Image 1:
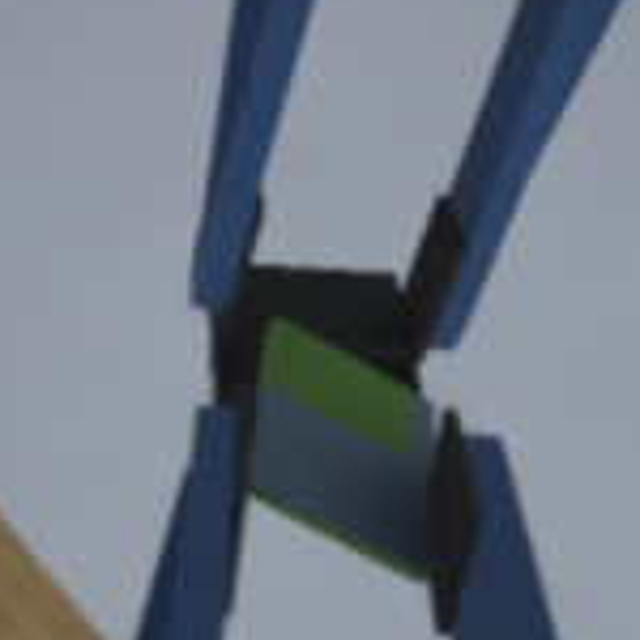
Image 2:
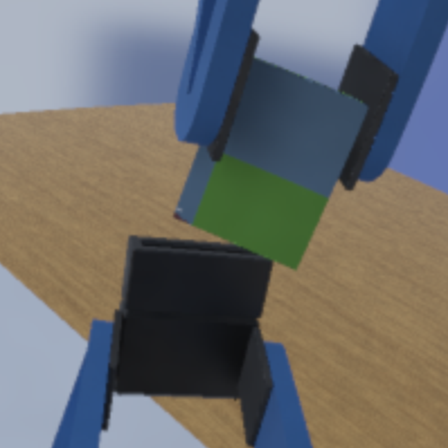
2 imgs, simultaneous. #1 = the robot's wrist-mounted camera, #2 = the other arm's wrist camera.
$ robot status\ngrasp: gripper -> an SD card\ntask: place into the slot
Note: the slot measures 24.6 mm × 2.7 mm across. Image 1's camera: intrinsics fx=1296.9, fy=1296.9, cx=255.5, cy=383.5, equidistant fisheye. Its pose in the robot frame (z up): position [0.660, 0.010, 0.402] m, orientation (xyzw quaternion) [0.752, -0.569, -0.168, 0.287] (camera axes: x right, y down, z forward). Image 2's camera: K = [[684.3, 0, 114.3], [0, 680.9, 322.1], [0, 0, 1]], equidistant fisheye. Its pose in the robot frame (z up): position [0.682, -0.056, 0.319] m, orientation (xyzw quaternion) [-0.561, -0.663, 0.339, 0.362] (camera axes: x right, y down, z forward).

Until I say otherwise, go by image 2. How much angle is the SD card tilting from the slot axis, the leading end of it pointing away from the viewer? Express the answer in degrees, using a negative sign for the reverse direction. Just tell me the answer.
1.8
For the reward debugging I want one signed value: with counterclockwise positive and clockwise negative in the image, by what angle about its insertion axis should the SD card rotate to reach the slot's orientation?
23.3°
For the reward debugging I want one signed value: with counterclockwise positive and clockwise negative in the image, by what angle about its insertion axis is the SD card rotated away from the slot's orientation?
-23.3°
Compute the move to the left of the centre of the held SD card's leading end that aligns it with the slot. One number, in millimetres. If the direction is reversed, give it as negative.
6.3
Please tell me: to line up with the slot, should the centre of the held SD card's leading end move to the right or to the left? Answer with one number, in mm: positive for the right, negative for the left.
-6.3
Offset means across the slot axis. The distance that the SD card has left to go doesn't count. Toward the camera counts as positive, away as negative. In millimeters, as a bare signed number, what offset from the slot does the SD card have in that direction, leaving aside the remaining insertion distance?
21.3
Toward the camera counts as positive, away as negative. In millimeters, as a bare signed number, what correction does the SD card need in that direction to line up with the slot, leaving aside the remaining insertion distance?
-21.3
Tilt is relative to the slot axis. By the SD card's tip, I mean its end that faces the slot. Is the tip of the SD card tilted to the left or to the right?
The tip is tilted to the left.
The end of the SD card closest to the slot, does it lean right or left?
It leans left.
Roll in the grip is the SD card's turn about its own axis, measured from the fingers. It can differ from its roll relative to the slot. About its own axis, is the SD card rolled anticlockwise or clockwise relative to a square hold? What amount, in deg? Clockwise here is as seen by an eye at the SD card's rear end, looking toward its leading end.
Clockwise, 23.8 degrees
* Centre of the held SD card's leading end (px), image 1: [353, 364]
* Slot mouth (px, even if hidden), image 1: [321, 436]
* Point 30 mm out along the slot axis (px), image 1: [341, 599]
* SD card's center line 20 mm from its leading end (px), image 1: [343, 464]
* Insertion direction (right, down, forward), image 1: [-0.05, -0.67, 0.74]
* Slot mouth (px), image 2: [201, 247]
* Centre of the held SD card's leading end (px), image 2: [235, 242]
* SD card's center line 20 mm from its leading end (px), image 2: [276, 140]
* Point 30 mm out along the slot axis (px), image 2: [223, 109]
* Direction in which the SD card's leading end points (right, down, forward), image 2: [-0.29, 0.82, 0.49]
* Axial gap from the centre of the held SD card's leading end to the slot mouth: 9.5 mm
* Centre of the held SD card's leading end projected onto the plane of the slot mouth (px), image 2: [225, 290]
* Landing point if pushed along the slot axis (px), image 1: [345, 317]
